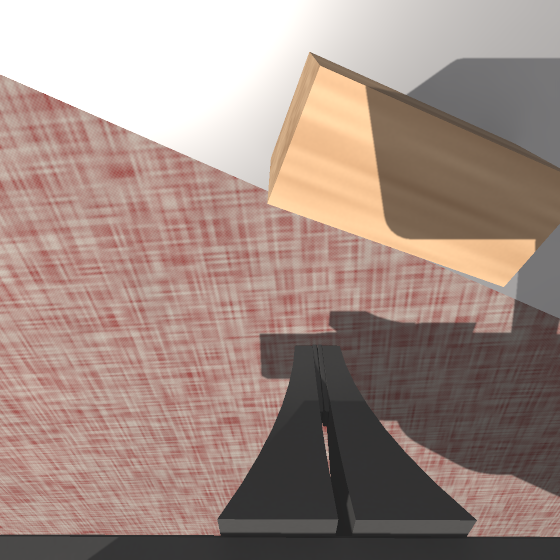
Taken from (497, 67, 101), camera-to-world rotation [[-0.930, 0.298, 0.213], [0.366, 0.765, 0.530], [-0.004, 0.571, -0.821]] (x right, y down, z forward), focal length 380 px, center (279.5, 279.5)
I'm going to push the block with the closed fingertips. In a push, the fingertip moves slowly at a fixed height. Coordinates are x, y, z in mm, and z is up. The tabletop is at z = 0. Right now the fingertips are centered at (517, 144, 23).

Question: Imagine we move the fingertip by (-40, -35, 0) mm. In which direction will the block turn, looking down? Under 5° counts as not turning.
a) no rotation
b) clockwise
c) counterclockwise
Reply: c

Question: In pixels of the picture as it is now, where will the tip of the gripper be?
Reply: (441, 194)

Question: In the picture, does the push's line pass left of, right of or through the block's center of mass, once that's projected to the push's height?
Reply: Right of it

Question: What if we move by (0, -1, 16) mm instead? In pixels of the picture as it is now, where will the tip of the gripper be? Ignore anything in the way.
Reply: (319, 395)

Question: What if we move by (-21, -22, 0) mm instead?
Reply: (368, 269)

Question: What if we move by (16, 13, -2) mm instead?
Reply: (281, 388)

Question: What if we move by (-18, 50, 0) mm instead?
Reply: (409, 434)

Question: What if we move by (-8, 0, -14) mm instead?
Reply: (337, 313)

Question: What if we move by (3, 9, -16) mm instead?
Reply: (313, 337)
